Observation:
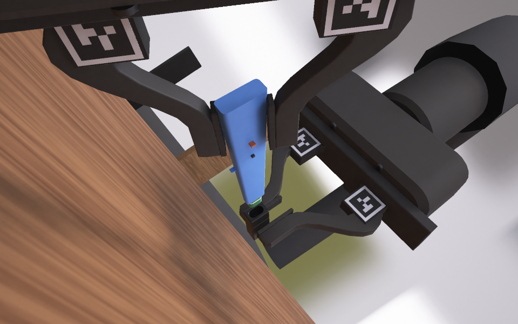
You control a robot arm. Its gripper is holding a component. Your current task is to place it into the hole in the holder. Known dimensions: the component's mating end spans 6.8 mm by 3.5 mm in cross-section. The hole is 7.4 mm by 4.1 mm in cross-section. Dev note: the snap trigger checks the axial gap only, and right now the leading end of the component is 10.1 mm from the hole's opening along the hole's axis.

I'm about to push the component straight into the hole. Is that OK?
Yes. It's lined up and straight, so push it straight in.

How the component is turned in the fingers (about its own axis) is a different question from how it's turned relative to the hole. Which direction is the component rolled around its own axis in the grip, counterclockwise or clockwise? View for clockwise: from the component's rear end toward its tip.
Counterclockwise
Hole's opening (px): (256, 211)
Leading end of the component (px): (254, 202)
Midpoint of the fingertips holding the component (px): (247, 147)
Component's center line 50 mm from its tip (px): (246, 137)
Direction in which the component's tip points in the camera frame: [0.05, 0.52, 0.85]
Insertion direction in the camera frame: [0.05, 0.52, 0.85]
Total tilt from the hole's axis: 0.1°
